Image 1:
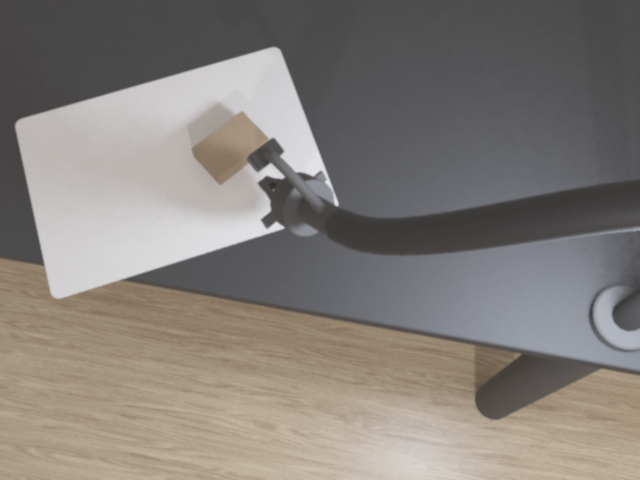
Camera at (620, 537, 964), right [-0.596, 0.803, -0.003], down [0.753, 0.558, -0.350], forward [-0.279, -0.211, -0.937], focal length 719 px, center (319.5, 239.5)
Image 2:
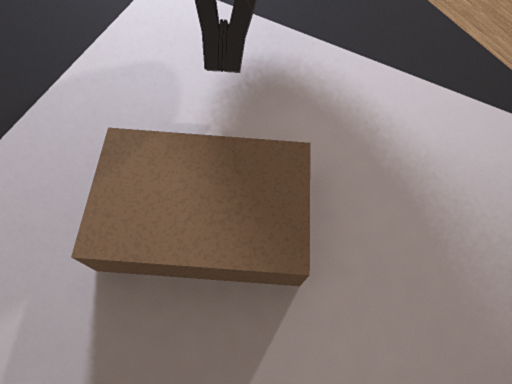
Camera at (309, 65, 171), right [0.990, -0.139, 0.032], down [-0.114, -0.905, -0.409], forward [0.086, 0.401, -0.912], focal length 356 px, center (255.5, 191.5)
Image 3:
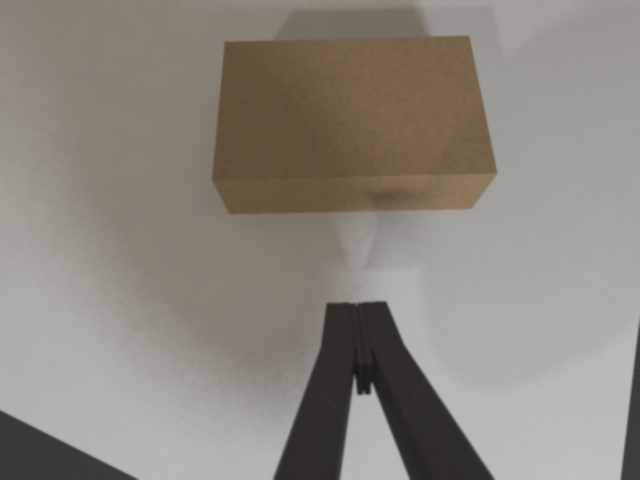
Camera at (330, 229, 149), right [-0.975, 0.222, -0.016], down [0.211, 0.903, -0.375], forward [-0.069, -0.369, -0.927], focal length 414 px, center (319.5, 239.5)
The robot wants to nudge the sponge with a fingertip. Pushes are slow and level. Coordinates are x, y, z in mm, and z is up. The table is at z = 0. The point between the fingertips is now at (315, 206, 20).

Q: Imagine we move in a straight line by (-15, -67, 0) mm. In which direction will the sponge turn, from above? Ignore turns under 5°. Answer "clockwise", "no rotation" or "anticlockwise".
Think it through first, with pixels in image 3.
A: The push goes from (356, 317) to (350, 134).
In image 3, it goes mostly up.
The center of mass is at (348, 125). Projected to the push's height, it's at (349, 114).
The push's line passes through the center of mass.
Pushing up, through the center of mass, slides it with almost no turn.
Answer: no rotation
